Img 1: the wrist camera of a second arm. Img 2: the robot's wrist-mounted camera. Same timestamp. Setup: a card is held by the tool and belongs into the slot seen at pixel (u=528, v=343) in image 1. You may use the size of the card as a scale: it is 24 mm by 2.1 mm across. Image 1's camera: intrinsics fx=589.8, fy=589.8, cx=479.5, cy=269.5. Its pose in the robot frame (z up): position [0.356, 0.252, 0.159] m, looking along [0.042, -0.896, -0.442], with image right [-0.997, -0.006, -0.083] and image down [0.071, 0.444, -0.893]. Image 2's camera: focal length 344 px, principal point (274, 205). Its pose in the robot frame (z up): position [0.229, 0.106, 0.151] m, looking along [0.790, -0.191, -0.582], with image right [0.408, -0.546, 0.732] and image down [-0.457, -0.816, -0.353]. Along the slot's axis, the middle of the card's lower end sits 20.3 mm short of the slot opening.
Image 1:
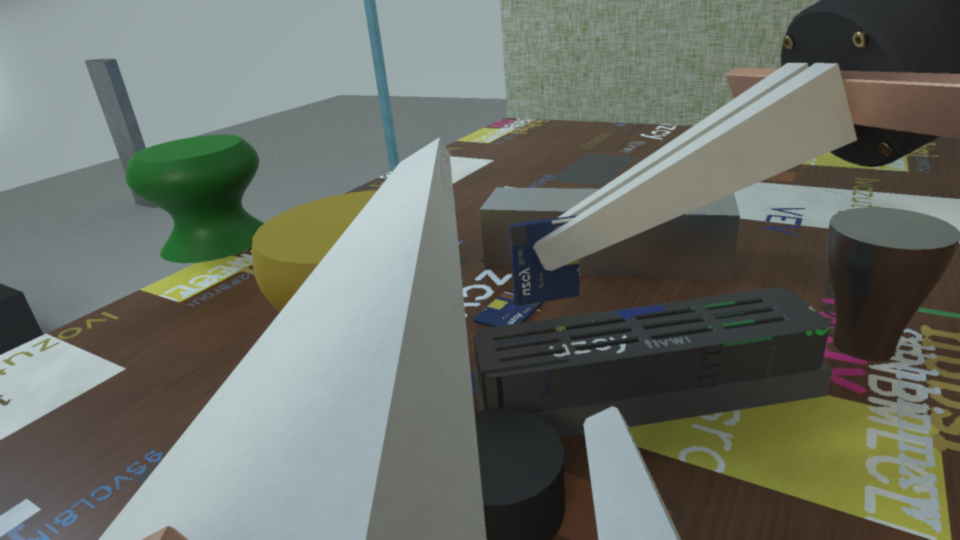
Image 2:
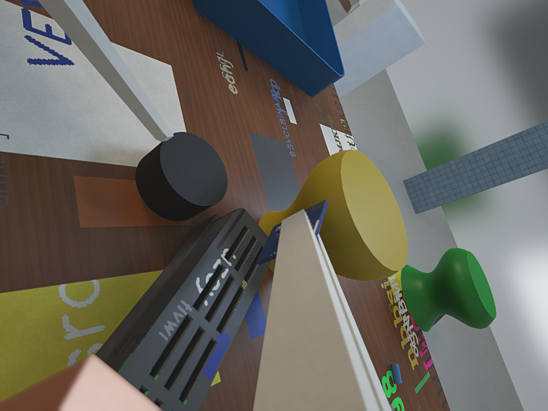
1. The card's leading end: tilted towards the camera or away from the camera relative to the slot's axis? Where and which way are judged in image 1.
Away

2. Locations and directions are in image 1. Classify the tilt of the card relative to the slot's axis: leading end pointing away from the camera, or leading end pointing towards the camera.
Away

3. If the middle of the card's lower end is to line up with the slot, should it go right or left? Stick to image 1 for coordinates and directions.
Left

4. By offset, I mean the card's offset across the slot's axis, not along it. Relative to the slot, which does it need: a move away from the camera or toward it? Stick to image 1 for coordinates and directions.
away

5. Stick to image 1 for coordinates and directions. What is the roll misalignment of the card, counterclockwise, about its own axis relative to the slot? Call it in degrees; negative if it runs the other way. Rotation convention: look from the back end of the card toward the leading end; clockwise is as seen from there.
+2
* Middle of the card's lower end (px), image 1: (546, 300)
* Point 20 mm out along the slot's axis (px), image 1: (525, 298)
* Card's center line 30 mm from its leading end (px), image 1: (545, 225)
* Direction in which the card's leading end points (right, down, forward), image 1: [0.07, 0.87, 0.50]
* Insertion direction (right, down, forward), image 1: [0.08, 0.89, 0.44]
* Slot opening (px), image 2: (246, 252)
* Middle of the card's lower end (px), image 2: (266, 244)
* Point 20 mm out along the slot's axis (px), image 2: (276, 241)
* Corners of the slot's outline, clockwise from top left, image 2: (254, 235), (257, 239), (238, 271), (235, 267)
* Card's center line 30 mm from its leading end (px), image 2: (317, 220)
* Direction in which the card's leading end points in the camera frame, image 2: [-0.69, 0.40, 0.60]
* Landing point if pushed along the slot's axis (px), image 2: (236, 256)
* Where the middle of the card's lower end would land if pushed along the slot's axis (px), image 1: (548, 346)
